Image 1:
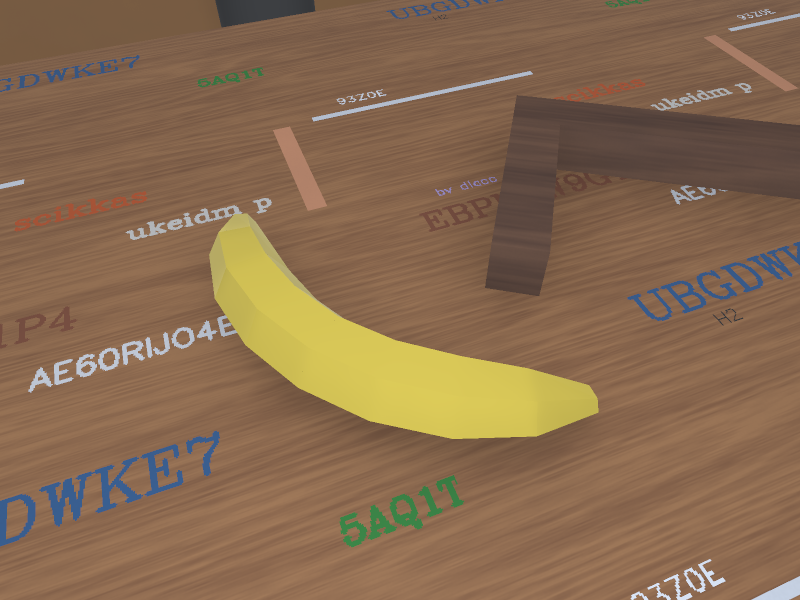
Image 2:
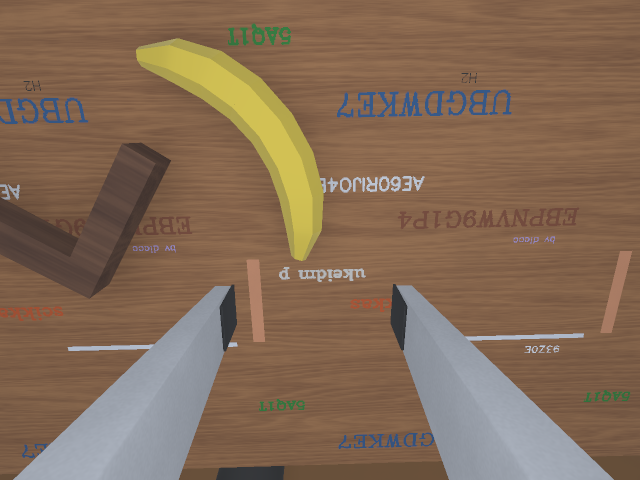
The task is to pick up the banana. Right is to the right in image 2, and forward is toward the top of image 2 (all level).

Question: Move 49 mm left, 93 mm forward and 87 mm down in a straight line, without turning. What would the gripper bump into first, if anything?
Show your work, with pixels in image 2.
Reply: Path of the gripper's tip: (313, 304) to (223, 78)
Height above the table: 142 mm to 56 mm
Nothing is in the way.
Answer: Nothing
